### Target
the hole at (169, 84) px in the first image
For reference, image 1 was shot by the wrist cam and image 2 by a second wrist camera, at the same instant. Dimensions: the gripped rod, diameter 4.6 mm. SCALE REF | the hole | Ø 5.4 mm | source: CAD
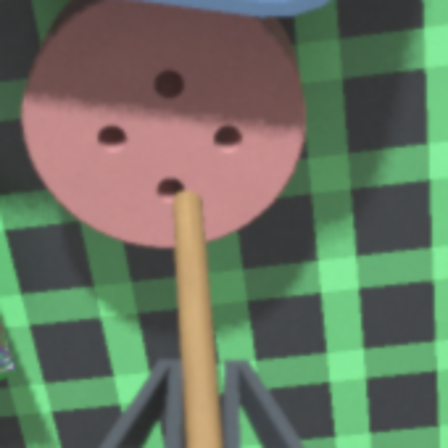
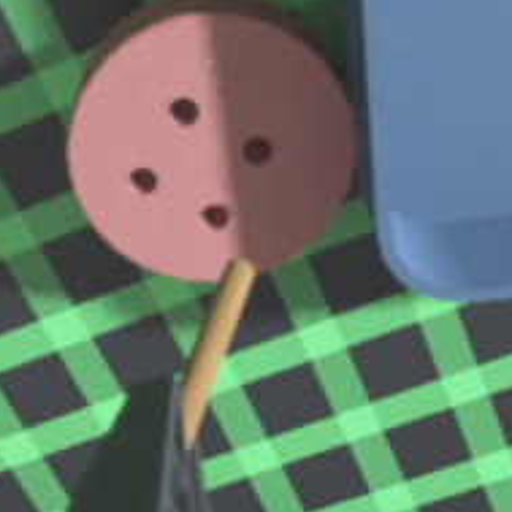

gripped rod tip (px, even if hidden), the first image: (187, 198)
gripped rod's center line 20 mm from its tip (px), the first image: (194, 300)
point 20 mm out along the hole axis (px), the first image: (164, 130)
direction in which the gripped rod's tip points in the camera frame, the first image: [-0.07, -0.73, 0.68]
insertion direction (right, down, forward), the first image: [0.00, -0.49, 0.87]
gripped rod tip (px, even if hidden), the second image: (240, 268)
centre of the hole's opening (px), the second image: (257, 150)
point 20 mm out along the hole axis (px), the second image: (265, 200)
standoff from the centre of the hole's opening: 32.7 mm
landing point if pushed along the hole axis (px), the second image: (230, 178)
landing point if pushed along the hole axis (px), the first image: (190, 115)
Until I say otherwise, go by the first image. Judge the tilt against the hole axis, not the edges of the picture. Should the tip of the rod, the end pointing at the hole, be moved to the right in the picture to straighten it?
Yes
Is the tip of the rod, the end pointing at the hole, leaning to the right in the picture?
No
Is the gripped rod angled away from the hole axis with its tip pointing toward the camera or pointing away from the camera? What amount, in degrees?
toward, 17.6°
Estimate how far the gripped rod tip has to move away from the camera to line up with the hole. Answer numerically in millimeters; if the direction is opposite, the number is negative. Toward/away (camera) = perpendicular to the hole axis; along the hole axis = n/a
-5.6
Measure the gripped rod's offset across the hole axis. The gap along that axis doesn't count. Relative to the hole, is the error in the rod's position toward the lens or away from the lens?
Away from the lens
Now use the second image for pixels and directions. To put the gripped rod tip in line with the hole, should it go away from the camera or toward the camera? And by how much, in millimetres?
toward, 4.5 mm
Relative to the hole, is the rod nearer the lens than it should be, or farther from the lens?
Farther
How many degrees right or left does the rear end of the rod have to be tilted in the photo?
17.2° right.
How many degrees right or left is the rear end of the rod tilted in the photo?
17.2° left.
